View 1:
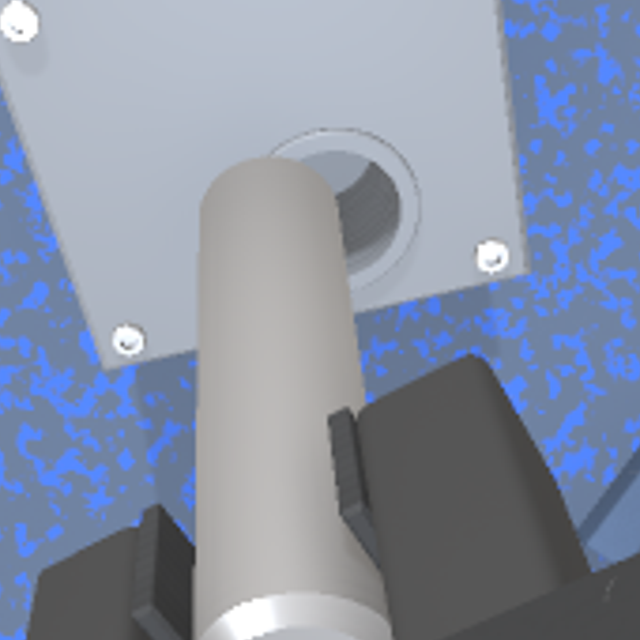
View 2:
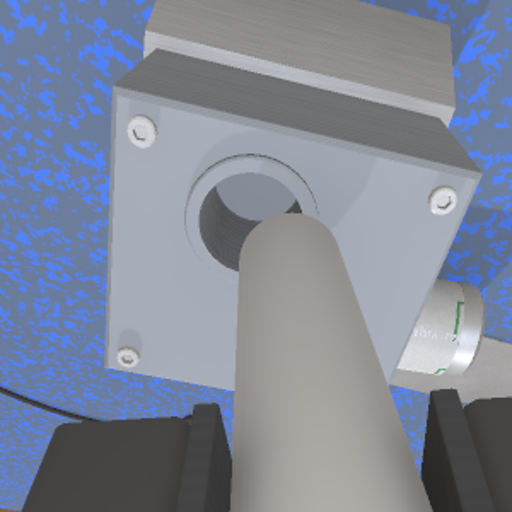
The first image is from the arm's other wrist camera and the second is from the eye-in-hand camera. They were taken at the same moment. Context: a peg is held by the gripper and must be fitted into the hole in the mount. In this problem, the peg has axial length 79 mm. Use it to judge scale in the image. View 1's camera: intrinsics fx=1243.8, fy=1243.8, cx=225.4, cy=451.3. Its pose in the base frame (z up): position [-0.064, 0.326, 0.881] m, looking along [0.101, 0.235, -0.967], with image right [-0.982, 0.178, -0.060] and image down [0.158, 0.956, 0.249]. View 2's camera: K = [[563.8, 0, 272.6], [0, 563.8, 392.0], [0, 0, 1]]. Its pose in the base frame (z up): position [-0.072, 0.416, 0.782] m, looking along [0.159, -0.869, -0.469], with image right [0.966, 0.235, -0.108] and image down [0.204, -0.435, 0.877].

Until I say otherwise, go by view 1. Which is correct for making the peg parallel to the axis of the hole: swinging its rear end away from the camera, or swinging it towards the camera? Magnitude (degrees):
towards, 5 degrees
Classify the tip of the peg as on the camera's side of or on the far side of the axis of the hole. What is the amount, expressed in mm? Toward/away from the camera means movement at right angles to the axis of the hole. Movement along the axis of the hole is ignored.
camera's side, 3.7 mm
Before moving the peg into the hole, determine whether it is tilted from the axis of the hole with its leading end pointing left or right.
right
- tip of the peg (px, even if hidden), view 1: (268, 211)
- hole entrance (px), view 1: (331, 217)
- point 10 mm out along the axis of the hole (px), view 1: (339, 251)
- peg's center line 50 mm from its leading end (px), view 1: (284, 461)
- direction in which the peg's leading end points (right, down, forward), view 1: [-0.01, -0.67, 0.74]
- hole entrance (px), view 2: (251, 226)
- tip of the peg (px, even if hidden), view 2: (289, 259)
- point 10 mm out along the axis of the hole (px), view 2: (247, 249)
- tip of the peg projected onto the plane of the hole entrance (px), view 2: (289, 255)
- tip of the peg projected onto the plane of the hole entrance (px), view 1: (267, 205)
